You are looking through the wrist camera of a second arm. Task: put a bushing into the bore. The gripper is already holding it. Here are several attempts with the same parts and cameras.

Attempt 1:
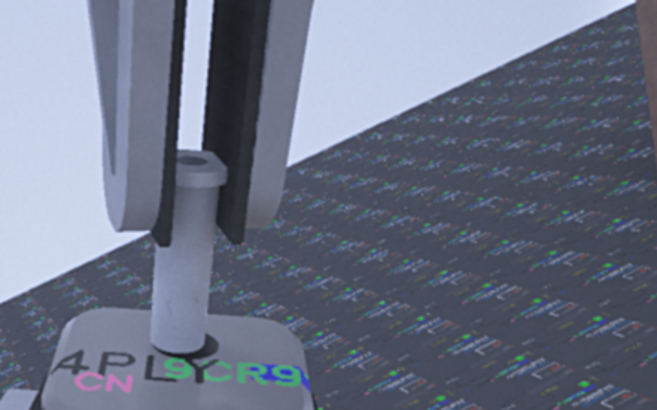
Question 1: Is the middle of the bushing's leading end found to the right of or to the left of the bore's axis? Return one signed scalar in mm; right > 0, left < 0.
-1.4

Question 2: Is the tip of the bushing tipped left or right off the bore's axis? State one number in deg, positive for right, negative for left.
0

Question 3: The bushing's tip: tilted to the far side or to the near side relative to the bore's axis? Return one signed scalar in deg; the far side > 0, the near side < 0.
0

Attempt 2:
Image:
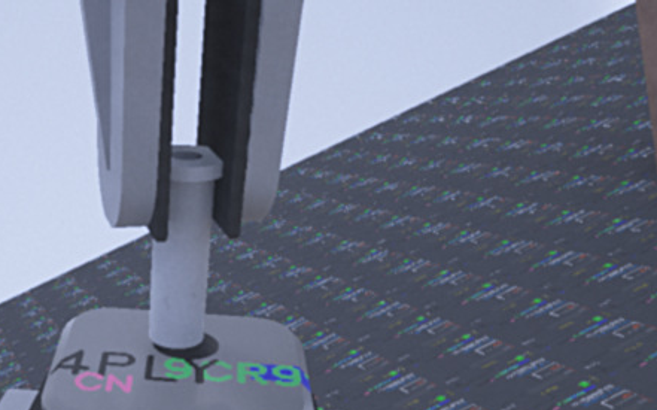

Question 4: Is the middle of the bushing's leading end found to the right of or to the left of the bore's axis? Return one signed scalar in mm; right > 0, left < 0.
-1.7

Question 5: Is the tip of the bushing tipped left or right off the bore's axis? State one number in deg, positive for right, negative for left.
1

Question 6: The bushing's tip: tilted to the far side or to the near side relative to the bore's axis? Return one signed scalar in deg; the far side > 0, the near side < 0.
0

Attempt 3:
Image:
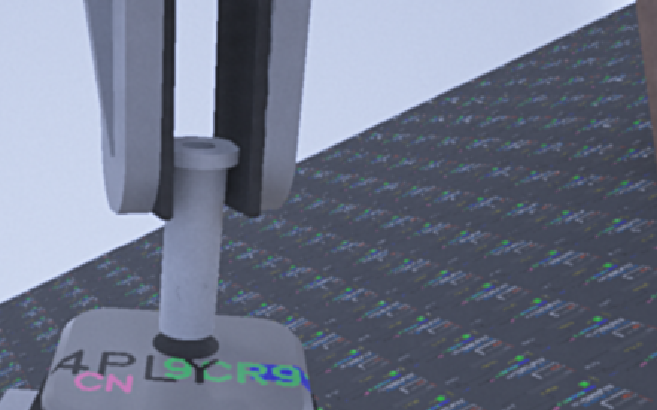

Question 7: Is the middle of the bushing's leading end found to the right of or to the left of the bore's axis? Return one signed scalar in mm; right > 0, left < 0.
-0.1

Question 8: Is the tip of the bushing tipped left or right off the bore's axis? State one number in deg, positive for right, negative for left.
0

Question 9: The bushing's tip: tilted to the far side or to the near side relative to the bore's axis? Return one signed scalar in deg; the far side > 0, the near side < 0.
-2
